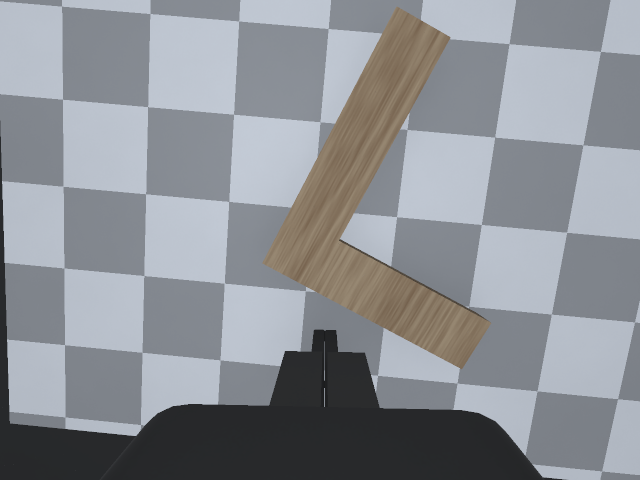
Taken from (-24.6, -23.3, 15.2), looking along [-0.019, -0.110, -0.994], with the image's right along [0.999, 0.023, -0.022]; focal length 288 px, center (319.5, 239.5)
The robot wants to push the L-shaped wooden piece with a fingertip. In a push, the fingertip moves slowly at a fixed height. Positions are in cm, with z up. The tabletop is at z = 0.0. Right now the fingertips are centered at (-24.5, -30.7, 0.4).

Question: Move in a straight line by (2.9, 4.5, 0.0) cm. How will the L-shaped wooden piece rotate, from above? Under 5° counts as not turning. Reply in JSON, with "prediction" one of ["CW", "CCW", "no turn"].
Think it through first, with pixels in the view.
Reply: The push goes from (324, 346) to (382, 266).
In the view, it goes mostly up.
The center of mass is at (370, 216).
The push's line passes right of the center of mass.
Pushing up, right of the center of mass, turns it counterclockwise.
Answer: {"prediction": "CCW"}

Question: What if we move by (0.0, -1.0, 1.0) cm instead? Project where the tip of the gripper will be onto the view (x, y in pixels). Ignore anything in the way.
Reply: (324, 374)
